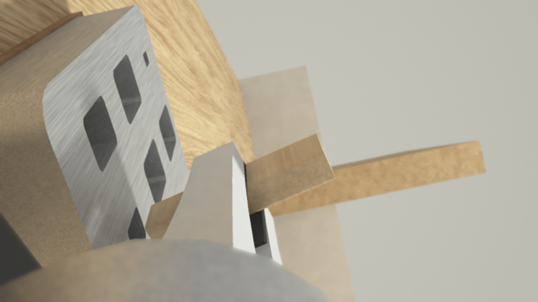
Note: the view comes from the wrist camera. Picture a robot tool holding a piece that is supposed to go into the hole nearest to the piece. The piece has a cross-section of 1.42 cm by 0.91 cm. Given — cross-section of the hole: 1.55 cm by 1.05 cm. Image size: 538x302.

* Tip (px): (156, 228)
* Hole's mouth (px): (137, 233)
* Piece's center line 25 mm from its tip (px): (235, 194)
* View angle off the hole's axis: 74°
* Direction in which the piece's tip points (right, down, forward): [-0.91, 0.40, 0.11]
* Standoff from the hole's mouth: 5.2 mm
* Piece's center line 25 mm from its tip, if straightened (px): (242, 210)
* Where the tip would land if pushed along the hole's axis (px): (138, 232)
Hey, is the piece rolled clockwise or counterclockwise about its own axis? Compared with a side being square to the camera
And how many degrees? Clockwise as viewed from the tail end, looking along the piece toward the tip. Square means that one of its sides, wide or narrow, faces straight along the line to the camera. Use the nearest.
25° counterclockwise
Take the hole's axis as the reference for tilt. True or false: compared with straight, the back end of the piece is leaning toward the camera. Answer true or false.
true
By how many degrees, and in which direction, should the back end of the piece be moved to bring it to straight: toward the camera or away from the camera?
6°, away from the camera
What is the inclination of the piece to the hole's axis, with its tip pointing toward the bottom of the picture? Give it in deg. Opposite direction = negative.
11
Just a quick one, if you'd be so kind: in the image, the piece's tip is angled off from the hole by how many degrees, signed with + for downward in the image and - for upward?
+11°
